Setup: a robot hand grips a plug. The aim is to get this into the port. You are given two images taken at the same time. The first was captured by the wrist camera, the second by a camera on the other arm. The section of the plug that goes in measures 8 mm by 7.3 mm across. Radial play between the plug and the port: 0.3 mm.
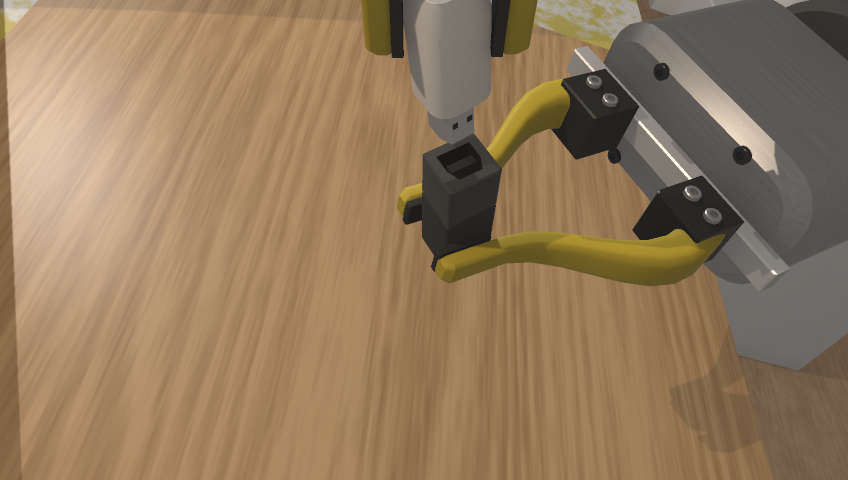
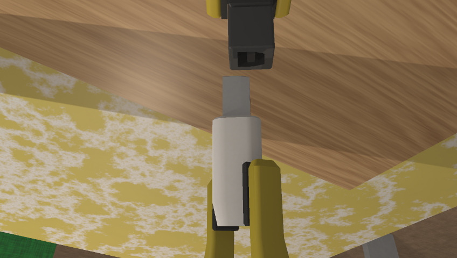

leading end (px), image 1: (453, 128)
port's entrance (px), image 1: (461, 161)
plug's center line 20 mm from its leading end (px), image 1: (449, 62)
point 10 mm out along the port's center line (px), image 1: (464, 131)
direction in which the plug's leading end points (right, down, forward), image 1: [0.08, 0.48, 0.87]
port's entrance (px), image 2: (251, 59)
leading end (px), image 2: (236, 80)
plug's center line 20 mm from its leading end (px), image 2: (237, 150)
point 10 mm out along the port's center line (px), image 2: (252, 91)
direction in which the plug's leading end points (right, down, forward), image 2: [-0.01, -0.97, 0.23]
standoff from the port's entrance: 6.7 mm
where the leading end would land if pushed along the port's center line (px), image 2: (236, 59)
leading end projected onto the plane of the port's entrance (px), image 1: (452, 147)

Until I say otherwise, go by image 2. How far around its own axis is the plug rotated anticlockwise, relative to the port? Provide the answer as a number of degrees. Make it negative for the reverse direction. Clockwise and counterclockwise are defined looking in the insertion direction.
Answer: 2

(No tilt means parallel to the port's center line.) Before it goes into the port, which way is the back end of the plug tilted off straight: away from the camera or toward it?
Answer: The back end is tilted 5° away from the camera.

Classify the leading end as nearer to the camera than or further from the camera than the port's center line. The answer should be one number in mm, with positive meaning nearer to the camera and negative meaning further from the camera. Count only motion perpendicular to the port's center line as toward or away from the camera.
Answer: 0.2
